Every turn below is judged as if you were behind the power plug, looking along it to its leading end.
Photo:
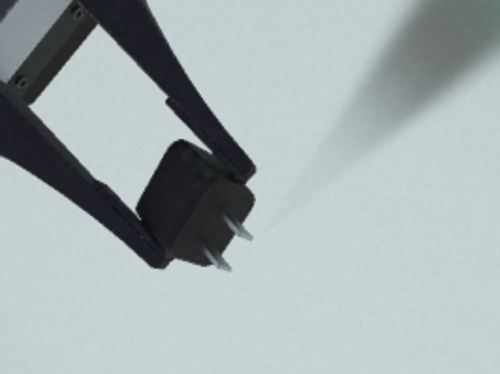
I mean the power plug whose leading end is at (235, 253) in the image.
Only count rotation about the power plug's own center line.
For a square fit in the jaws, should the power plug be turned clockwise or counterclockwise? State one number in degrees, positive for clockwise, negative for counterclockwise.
-15
